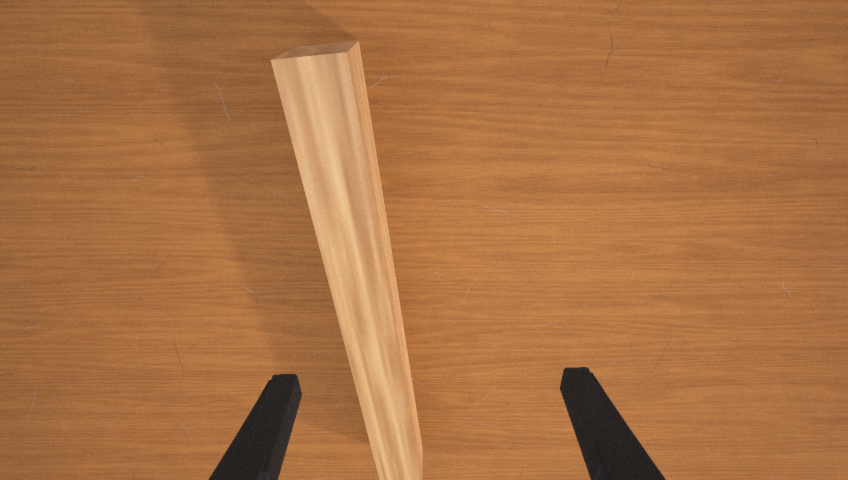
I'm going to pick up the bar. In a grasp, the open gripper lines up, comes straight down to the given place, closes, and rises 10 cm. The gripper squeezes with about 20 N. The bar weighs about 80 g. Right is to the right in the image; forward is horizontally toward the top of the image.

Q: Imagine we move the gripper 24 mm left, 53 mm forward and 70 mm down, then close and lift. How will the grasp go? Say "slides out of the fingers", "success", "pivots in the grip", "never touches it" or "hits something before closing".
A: success
